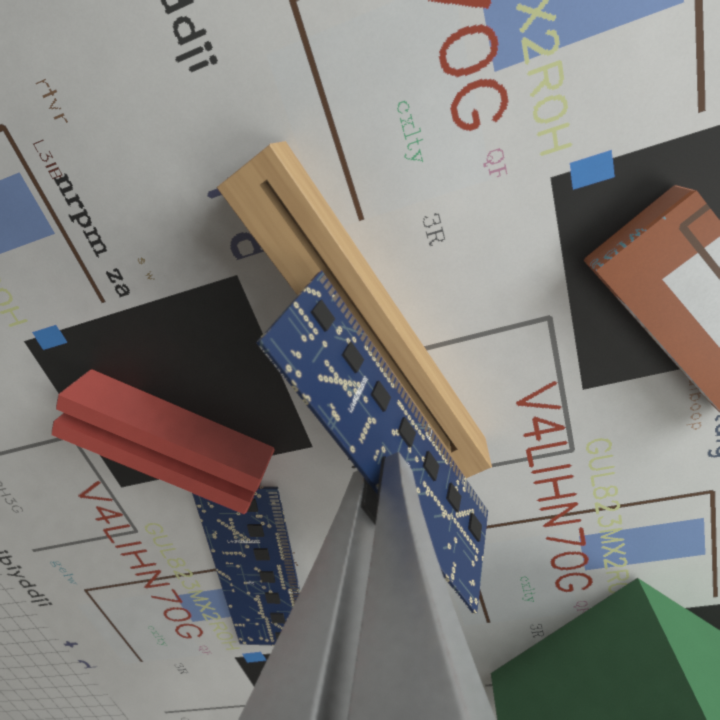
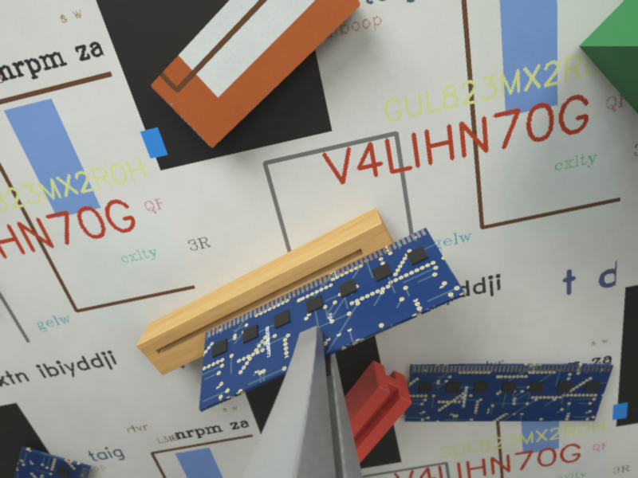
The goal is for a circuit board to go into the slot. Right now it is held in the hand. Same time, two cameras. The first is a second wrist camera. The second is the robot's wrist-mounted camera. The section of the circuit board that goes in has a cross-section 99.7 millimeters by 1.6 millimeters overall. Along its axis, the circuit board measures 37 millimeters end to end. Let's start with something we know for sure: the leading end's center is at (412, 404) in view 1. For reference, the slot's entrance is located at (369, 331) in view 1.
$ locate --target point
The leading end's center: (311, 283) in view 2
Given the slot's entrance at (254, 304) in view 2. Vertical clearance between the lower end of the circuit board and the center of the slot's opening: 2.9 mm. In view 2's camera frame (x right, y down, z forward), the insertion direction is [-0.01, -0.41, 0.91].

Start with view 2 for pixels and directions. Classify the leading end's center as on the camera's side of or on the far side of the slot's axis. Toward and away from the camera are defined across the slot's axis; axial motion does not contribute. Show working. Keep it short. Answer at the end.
View 2: leading end at (311, 283), slot at (254, 304)
View 1: leading end at (412, 404), slot at (369, 331)
Let g be the gap along the axis, d the offset away from view 2's camera, and s the offset to the right in view 2
s ≈ 22.0 mm
In view 2 it looks -12.8 mm out along the axis: 0.54 g + 0.84 d - 0.09 s = -12.8
In view 1 it looks 17.7 mm across the axis (right is positive): -0.99 d + 0.14 s = 17.7
Solving: g = 2.9 mm, d = -14.8 mm
Final answer: camera's side
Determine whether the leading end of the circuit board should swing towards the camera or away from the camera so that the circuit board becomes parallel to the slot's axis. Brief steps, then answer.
Leading end at (311, 283)
30 mm back along its center line: (322, 340)
If it were straight, that would be at (310, 326)
The difference has a component of 13.8 px away from the camera
At about 2.43 px/mm, that's 13.8 / 2.43 = 5.7 mm
Its back end leans asin(5.7 / 30) = 11° that way, so its leading end points towards the camera
Final answer: away
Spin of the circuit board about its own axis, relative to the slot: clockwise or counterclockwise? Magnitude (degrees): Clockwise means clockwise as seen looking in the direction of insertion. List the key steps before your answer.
Across its leading end, its midline runs from (212, 330) to (419, 231)
Matched to the slot, that would run from (213, 332) to (419, 229)
So it's rolled about 1° clockwise
Final answer: 1° clockwise
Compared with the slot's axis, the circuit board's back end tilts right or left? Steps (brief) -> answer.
Leading end at (311, 283)
30 mm back along its center line: (322, 340)
If it were straight, that would be at (310, 326)
The difference has a component of 13.8 px right
At about 2.9 px/mm, that's 13.8 / 2.9 = 4.8 mm
Its back end leans asin(4.8 / 30) = 9° that way, so its leading end points left
Final answer: right
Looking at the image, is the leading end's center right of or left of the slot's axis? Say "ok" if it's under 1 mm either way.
right
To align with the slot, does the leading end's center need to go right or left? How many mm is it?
22.0 mm left
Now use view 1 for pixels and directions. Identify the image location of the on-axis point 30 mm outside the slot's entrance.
(359, 380)
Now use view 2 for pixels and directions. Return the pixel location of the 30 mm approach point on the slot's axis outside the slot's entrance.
(244, 349)
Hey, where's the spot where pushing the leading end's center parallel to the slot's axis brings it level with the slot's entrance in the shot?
(311, 279)
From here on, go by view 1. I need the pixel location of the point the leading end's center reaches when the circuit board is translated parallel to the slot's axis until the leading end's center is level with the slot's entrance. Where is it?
(412, 399)
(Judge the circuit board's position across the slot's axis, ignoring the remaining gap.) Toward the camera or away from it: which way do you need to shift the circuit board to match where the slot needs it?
Toward
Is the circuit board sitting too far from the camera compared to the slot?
Yes
